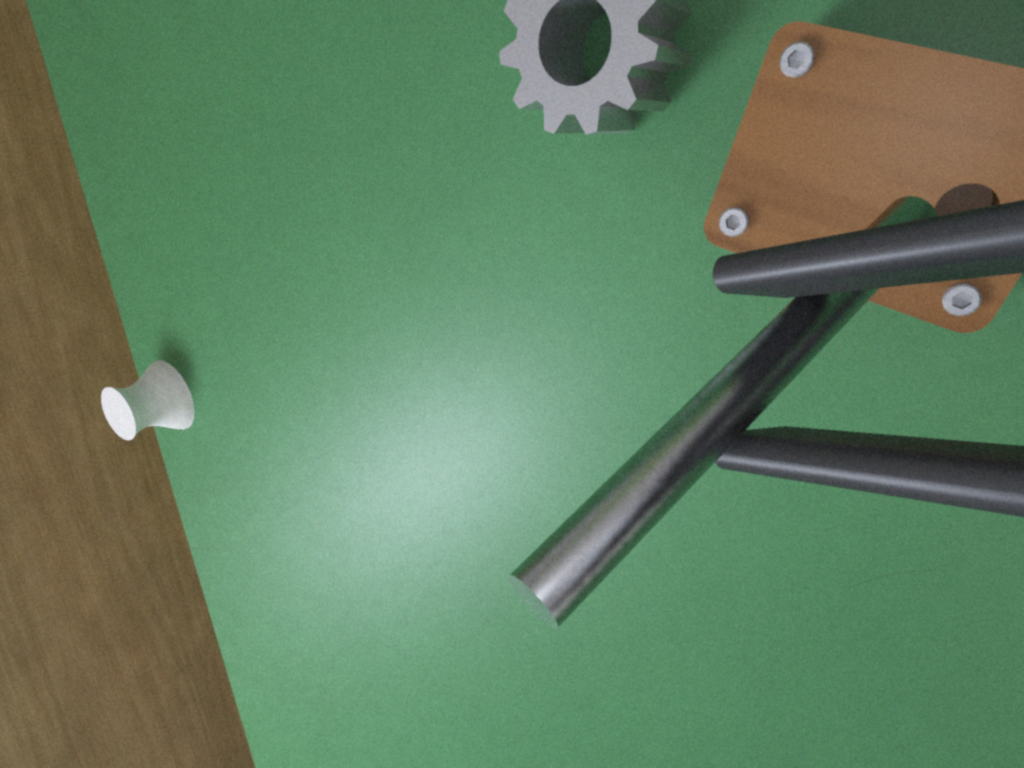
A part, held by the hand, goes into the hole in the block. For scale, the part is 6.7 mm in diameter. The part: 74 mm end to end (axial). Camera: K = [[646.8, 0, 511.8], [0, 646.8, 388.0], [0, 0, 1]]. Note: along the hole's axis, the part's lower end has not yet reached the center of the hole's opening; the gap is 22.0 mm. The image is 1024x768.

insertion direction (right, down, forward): [0.52, -0.33, 0.79]
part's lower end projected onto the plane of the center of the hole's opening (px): (915, 202)
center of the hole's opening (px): (966, 212)
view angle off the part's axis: 36.6°
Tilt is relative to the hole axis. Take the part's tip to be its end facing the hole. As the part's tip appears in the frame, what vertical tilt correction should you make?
Tip tilted down
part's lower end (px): (911, 218)
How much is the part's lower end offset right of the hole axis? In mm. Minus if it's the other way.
-7.2
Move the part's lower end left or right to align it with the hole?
right
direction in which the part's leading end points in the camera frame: [0.72, -0.59, 0.37]
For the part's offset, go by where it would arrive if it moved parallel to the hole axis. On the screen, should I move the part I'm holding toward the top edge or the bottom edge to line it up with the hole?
bottom
